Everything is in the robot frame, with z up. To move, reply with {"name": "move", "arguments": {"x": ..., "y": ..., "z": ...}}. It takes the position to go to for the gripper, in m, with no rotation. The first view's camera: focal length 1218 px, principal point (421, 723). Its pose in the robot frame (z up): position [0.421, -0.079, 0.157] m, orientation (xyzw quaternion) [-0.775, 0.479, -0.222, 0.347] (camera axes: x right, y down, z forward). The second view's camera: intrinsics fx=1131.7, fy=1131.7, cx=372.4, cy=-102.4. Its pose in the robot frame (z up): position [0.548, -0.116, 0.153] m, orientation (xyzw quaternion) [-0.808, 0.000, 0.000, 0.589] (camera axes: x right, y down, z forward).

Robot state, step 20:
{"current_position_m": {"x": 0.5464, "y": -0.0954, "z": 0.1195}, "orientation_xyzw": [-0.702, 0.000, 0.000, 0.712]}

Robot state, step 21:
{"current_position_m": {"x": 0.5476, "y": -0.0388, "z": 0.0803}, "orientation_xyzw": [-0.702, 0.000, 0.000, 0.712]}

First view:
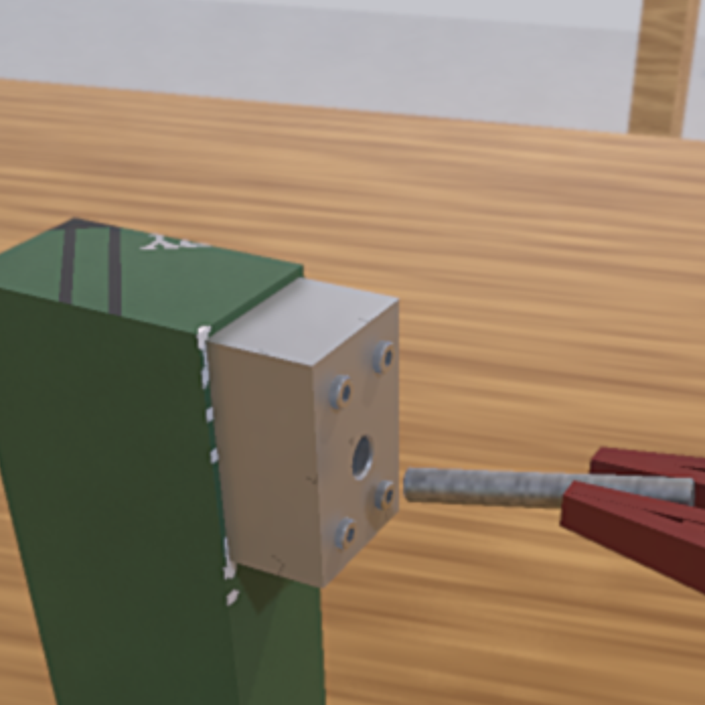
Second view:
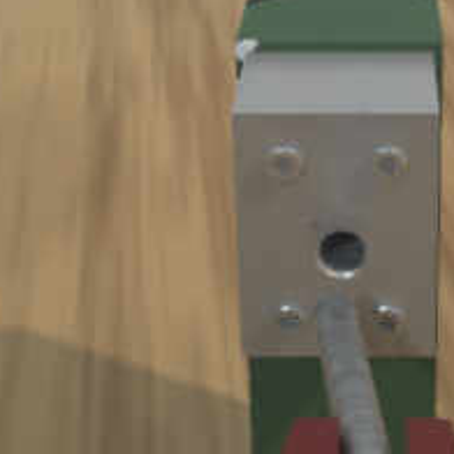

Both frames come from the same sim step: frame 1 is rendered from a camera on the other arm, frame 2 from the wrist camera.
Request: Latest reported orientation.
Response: [-0.702, 0.000, 0.000, 0.712]
